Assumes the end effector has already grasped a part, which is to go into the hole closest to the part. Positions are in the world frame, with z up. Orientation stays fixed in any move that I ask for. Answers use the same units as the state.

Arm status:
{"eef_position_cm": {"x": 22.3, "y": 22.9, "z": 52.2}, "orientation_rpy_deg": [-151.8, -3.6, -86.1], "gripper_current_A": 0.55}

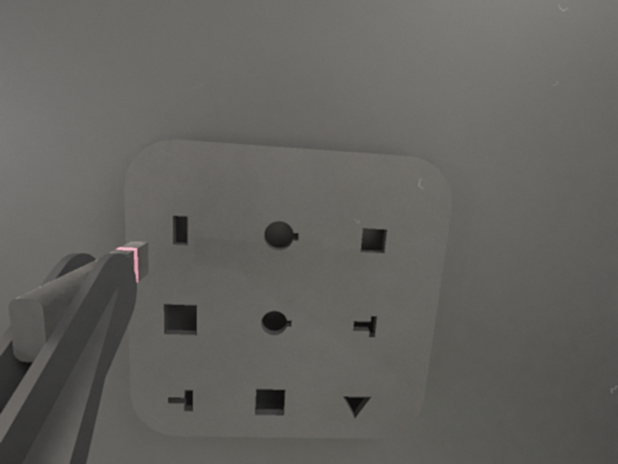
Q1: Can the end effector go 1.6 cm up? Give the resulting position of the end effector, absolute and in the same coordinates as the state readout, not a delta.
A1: {"x": 22.3, "y": 22.9, "z": 53.8}
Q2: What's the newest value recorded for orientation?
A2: [-151.8, -3.6, -86.1]
